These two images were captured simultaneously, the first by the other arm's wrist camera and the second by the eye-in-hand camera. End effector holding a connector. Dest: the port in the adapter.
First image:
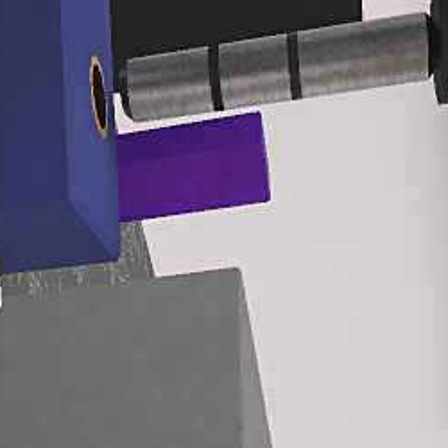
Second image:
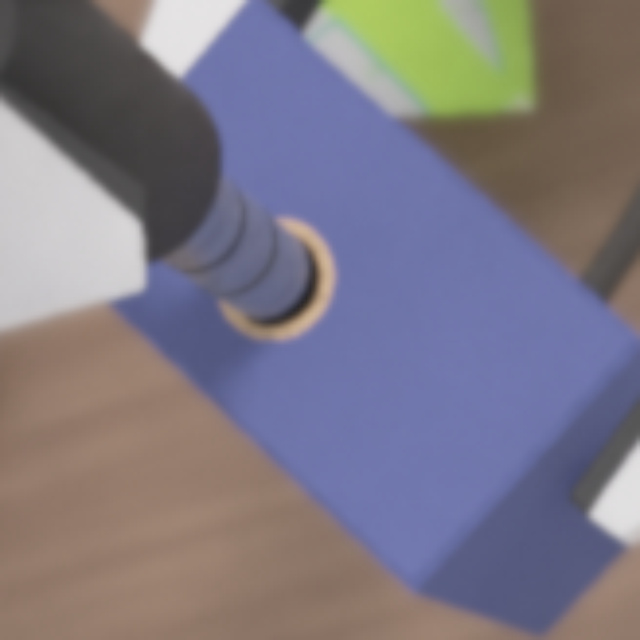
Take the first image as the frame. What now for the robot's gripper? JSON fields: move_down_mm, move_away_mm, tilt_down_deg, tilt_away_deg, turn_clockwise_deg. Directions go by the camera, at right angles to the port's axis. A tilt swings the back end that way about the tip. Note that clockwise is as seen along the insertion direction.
{"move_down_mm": 0.0, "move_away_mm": 0.0, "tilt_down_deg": 0, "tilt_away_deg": 0, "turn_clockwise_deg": 0}
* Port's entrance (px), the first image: (99, 96)
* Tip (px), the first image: (123, 92)
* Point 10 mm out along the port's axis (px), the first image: (196, 81)
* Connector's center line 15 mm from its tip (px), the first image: (273, 69)
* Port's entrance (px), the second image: (274, 279)
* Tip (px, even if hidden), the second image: (265, 272)
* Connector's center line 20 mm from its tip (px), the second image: (178, 207)
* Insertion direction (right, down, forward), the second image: [0.31, -0.01, 0.95]
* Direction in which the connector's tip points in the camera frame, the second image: [0.31, -0.01, 0.95]
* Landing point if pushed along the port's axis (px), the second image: (275, 279)
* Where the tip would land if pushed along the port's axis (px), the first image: (99, 96)
